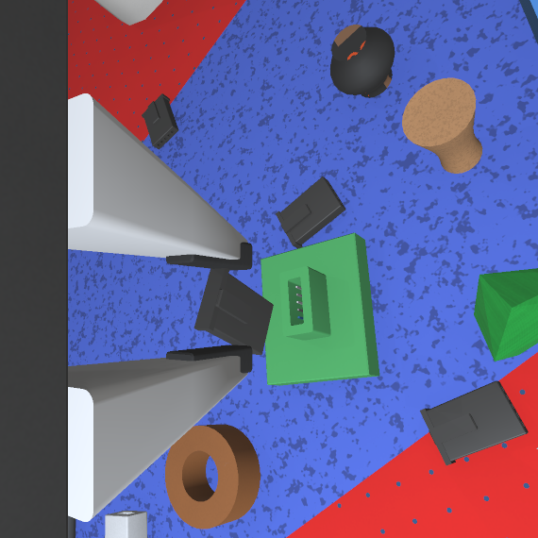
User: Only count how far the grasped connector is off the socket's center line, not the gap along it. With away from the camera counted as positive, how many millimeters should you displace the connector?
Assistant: 4.8 mm

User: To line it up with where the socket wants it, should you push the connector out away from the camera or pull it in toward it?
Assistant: Push out

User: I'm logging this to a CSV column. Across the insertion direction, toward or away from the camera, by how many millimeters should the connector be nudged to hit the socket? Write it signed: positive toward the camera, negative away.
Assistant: -4.8

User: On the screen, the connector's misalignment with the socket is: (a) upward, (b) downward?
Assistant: (b) downward

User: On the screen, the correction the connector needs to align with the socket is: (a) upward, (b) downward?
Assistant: (a) upward

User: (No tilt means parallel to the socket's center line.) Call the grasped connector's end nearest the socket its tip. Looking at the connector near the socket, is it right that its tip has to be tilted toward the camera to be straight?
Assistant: No

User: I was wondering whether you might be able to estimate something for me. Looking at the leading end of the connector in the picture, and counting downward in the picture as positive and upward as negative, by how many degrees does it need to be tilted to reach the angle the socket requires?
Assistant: -12°

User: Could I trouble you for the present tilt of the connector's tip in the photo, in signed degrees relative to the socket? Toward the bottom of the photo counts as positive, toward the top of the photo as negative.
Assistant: +12°

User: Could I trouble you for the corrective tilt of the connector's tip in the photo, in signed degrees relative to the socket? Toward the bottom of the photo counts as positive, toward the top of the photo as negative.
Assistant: -12°

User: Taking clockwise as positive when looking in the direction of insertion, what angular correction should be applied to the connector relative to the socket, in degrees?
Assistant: -10°

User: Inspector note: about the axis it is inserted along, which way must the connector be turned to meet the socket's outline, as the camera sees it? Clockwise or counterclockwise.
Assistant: counterclockwise
